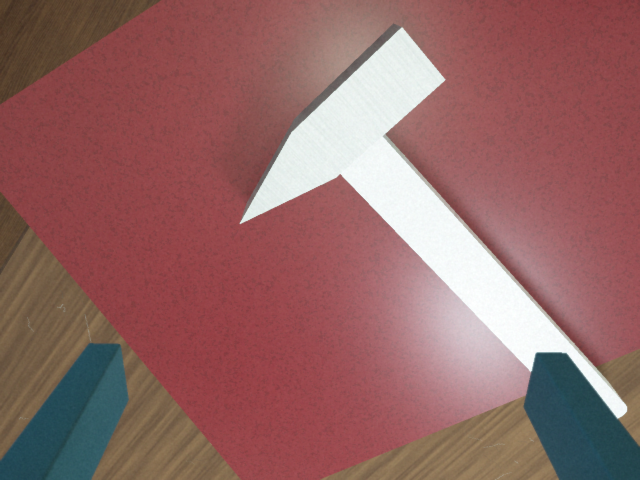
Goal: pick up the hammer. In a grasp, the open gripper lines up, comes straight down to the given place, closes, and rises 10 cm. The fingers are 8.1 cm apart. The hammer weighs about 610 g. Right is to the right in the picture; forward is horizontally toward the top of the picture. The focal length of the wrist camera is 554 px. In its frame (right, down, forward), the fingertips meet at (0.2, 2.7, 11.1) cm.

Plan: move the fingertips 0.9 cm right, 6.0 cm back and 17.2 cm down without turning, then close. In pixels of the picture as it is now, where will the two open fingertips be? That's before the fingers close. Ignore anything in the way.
(263, 260) and (416, 263)

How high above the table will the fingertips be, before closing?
0.4 cm

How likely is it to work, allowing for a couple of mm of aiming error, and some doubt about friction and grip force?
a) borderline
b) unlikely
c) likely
b

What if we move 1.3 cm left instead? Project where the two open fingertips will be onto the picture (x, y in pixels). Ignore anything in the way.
(62, 373) and (466, 380)

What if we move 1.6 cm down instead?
(147, 328) and (504, 335)
